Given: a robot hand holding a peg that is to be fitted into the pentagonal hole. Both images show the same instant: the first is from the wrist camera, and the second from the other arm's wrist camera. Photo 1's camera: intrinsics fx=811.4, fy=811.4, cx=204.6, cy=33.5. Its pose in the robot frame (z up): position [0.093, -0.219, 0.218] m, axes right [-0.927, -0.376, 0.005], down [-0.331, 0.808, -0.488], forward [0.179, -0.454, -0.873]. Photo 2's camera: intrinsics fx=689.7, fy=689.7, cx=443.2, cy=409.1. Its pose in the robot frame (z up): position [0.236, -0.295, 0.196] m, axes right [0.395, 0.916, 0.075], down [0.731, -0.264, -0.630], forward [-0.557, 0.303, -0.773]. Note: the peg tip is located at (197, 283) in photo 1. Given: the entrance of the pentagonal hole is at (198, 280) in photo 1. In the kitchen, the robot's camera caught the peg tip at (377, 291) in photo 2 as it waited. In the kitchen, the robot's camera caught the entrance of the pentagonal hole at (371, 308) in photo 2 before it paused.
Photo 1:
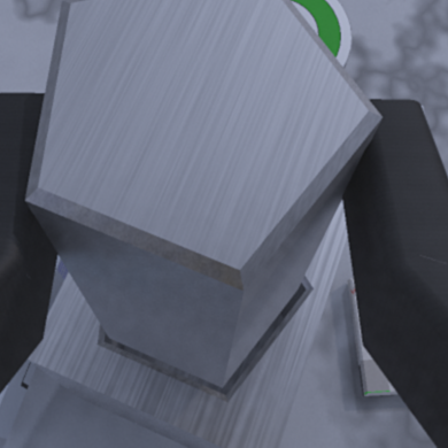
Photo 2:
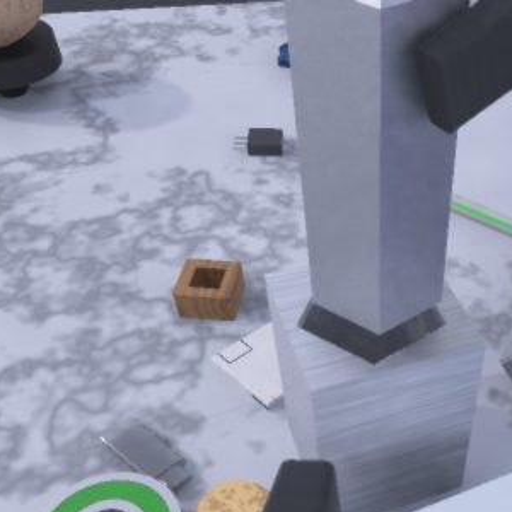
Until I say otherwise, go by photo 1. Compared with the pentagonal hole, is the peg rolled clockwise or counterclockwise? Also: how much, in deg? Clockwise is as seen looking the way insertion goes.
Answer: 0.0 deg

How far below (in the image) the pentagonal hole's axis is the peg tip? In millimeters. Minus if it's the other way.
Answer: 1.7

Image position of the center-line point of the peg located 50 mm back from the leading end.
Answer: (196, 192)

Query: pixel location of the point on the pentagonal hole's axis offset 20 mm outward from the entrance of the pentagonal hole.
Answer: (198, 252)

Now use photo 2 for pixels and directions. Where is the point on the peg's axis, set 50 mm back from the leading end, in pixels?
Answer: (377, 108)

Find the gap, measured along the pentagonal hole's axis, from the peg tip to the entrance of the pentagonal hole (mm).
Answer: 5.1 mm

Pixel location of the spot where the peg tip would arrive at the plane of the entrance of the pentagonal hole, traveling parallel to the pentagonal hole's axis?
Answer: (377, 306)

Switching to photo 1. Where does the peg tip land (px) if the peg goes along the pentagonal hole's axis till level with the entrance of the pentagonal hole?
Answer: (197, 289)

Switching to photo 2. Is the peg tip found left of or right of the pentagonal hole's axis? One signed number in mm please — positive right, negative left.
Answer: 1.4

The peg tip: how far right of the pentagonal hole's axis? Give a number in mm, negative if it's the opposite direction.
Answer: 1.4

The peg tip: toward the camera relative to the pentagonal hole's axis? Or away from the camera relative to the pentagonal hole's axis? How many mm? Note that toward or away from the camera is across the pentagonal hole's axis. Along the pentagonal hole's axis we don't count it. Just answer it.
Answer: away, 0.9 mm
